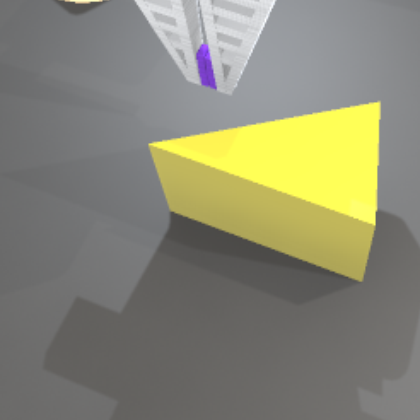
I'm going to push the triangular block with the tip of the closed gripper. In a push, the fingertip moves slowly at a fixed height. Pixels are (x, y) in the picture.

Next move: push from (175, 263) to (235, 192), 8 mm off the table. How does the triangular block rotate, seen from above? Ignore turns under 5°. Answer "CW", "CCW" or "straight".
CW
